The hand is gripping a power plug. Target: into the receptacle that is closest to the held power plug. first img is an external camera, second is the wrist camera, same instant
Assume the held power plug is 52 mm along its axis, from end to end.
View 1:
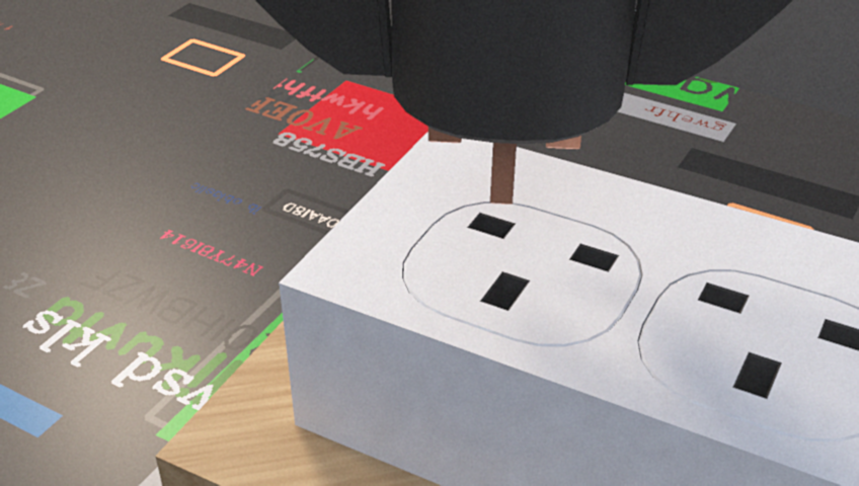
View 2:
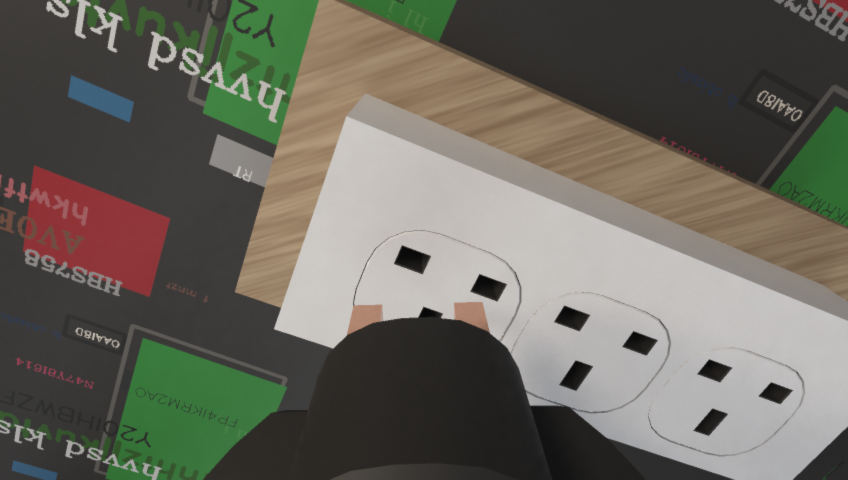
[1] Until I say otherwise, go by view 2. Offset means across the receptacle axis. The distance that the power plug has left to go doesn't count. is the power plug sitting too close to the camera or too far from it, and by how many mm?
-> too close to the camera, 2 mm

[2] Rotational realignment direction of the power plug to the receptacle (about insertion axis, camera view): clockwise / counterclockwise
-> clockwise
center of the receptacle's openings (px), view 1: [521, 268]
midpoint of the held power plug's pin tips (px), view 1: [502, 169]
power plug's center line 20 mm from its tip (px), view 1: [508, 71]
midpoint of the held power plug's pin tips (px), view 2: [419, 345]
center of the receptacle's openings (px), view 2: [436, 302]
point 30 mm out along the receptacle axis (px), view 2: [440, 376]
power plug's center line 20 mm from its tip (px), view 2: [419, 408]
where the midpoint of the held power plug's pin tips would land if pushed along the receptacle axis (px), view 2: [420, 297]
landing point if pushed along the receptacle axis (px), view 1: [498, 261]

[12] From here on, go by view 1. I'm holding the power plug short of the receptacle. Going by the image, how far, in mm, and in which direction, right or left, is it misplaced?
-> 5 mm, left

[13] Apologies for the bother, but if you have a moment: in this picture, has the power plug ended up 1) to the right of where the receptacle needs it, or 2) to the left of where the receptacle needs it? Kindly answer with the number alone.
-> 2

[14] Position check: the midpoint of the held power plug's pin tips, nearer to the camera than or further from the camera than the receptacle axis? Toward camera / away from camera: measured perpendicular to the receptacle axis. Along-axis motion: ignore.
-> further

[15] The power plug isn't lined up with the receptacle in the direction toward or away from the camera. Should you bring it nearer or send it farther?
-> Nearer

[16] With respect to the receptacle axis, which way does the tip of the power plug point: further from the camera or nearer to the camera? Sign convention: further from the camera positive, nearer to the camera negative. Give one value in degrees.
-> -1
